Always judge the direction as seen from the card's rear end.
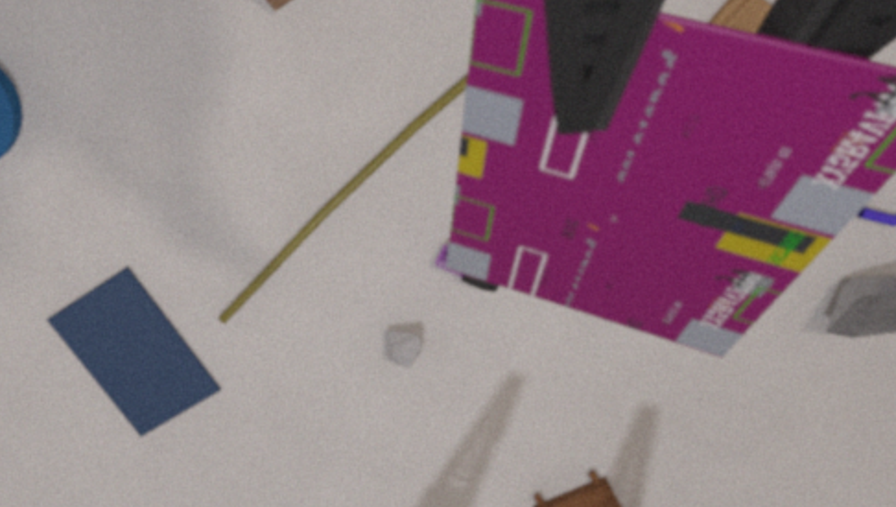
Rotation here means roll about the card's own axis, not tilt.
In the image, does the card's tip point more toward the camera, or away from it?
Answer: Away
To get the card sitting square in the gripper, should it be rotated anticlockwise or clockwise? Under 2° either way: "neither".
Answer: Anticlockwise
